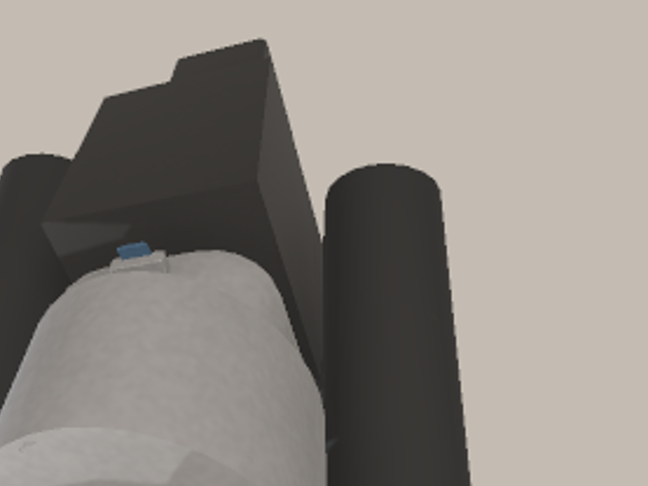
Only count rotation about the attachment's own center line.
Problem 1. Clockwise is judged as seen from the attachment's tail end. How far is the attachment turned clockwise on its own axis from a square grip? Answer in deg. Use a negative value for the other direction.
-15.3

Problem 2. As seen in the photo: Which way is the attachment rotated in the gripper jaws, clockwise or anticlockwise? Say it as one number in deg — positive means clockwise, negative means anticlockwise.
-15.3

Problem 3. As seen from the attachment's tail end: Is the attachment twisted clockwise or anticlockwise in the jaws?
anticlockwise

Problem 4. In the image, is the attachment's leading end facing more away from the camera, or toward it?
away
